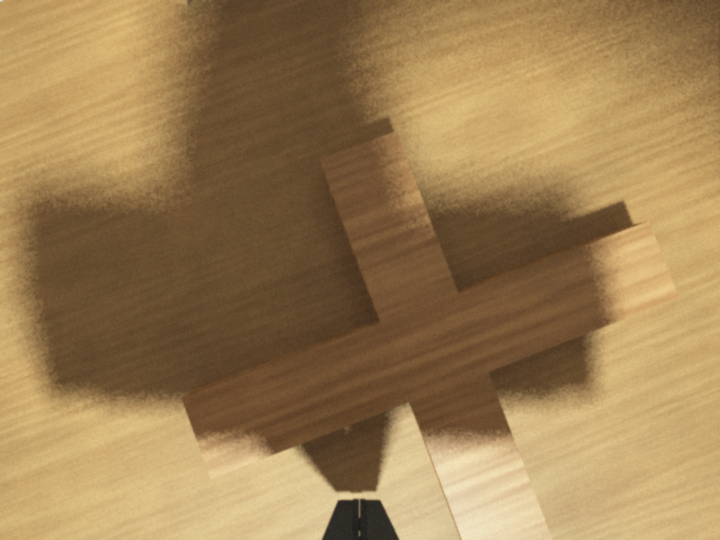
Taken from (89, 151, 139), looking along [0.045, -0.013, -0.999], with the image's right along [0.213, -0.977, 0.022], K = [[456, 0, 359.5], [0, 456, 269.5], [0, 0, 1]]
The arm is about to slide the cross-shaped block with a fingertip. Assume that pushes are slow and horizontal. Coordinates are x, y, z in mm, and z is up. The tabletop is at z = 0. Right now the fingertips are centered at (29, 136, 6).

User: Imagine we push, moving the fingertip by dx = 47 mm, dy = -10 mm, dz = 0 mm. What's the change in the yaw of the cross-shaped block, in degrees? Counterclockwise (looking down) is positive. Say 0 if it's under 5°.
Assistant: 0
